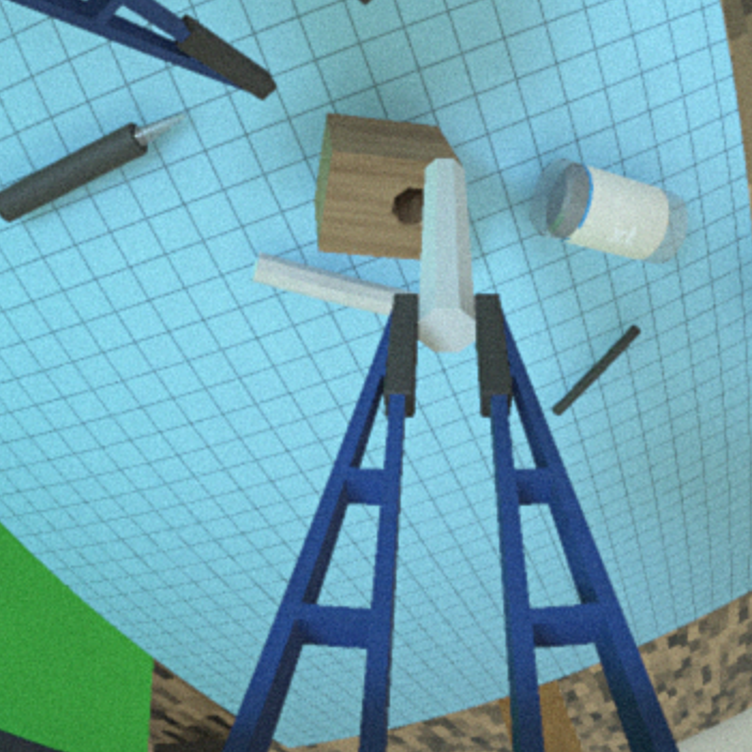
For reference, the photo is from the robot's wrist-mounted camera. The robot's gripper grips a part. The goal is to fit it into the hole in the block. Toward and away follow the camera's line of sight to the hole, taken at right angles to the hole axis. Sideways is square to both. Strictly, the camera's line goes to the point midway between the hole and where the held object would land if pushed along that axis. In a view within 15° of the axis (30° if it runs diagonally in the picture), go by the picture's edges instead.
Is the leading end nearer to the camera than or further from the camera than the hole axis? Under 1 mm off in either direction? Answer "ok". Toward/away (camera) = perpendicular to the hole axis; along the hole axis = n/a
Nearer

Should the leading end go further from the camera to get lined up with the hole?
Yes

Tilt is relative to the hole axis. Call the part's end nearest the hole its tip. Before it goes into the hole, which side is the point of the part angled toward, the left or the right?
It's angled toward the right.

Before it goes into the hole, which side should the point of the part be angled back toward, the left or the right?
It should be angled back toward the left.
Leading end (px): (444, 175)
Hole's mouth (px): (412, 207)
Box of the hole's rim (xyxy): [392, 188, 433, 225]
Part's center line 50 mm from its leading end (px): (445, 253)
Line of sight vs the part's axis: 25°
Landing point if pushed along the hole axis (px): (431, 151)
